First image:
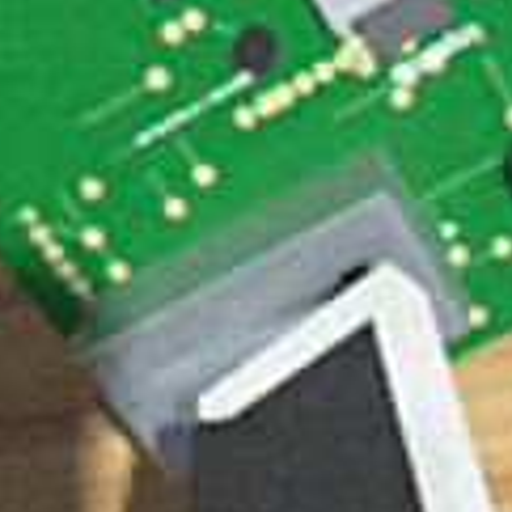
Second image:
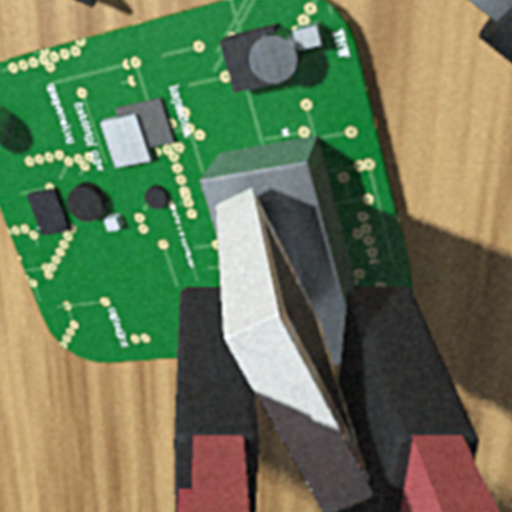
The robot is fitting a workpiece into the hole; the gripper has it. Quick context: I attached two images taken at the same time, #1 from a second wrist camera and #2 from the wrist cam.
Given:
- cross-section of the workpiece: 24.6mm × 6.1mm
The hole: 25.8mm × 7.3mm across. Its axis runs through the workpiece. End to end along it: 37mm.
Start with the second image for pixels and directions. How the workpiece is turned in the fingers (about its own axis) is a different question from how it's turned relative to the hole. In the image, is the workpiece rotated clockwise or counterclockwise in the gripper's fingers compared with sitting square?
counterclockwise
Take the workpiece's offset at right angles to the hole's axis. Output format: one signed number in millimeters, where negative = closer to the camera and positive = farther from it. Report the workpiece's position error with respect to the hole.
-4
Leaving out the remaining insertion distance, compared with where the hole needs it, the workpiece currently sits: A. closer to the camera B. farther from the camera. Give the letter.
A
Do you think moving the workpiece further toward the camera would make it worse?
Yes
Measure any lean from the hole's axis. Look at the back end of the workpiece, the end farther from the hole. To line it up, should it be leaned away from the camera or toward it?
Away
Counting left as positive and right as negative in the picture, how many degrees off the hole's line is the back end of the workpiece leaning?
-14.8°
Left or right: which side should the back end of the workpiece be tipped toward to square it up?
Left
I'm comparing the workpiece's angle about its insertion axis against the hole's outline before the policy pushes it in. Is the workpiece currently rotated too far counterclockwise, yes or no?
Yes.
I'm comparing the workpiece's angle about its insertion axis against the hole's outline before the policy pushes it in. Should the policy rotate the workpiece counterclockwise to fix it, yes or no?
No.
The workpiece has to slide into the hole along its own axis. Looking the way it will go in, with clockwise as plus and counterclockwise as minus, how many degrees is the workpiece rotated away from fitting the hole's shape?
-10.5°
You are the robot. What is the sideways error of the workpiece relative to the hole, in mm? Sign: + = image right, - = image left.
-2 mm
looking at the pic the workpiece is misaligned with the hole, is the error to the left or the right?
to the left
